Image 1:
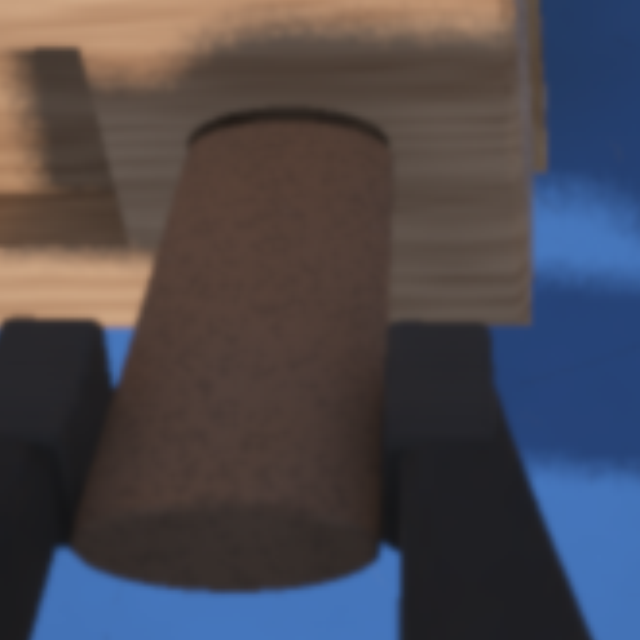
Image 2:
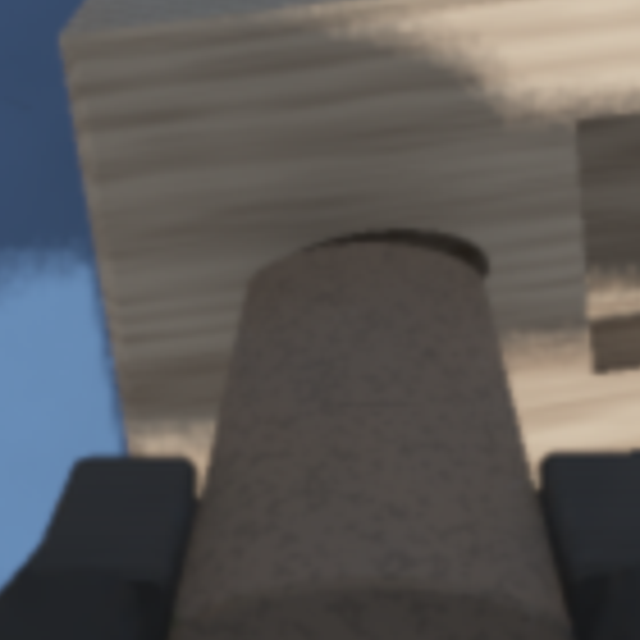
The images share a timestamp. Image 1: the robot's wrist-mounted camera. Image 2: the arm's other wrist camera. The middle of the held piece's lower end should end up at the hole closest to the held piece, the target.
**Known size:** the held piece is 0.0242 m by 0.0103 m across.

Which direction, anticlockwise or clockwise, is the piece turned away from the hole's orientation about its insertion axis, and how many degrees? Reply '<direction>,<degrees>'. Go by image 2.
clockwise,6
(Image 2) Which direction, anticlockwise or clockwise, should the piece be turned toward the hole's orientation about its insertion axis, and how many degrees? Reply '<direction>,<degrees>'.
anticlockwise,6
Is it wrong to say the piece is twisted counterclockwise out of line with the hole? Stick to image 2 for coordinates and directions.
Yes
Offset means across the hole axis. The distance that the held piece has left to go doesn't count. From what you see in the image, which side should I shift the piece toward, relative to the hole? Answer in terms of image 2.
The right
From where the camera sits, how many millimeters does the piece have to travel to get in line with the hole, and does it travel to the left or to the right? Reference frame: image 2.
0.9 mm, to the right
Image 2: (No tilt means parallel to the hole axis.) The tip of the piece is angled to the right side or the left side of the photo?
It is angled to the right side.
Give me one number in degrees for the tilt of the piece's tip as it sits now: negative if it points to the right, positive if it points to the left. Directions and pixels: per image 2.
-5°
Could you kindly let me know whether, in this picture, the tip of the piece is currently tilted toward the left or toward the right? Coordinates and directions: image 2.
The tip is tilted toward the right.
